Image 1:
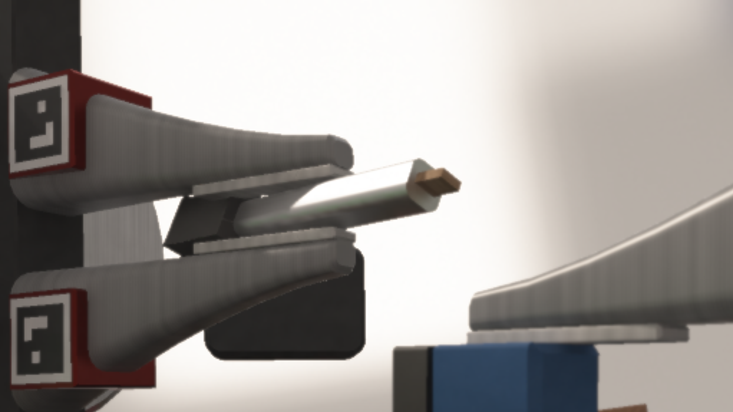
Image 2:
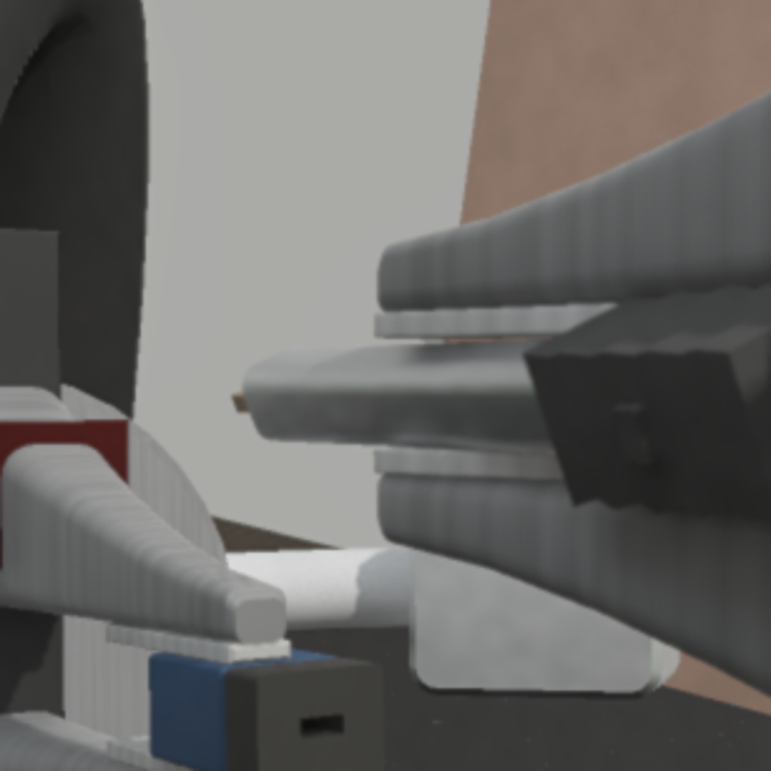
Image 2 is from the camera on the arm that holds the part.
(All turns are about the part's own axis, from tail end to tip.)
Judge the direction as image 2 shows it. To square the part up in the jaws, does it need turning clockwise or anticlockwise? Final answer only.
clockwise

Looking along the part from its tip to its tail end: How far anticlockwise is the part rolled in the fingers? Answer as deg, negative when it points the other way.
-23
